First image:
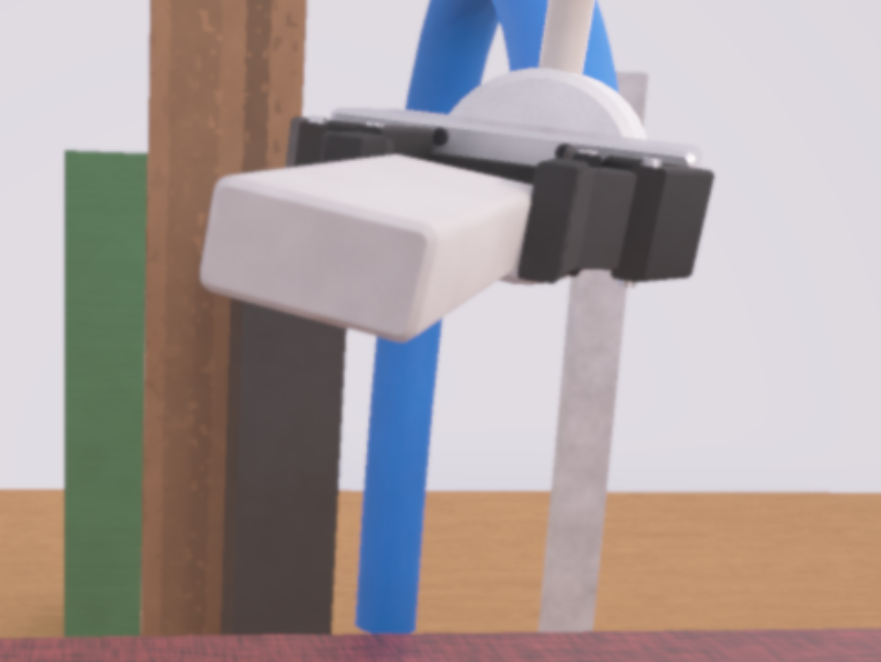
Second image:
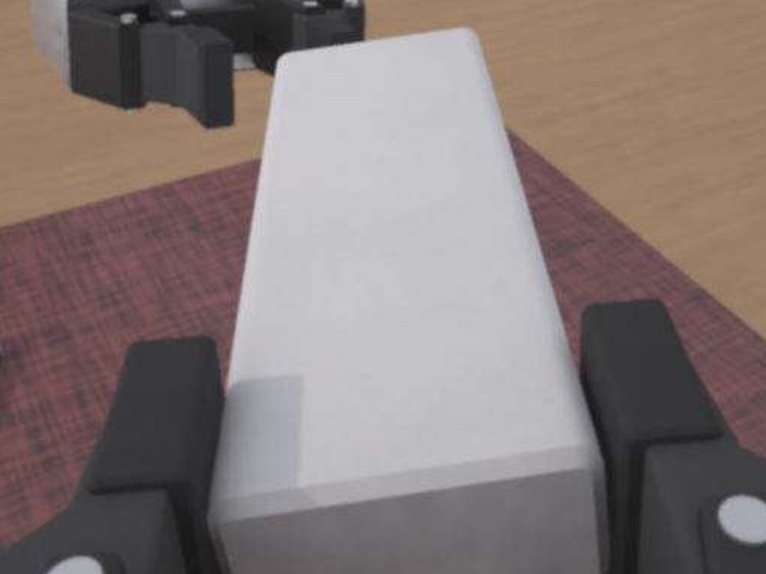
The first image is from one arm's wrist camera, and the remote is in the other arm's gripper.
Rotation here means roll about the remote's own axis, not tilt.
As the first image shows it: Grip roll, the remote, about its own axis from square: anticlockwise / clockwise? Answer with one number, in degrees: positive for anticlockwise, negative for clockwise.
-4.7
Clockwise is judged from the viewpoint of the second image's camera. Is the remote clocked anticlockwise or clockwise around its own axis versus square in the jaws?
Anticlockwise
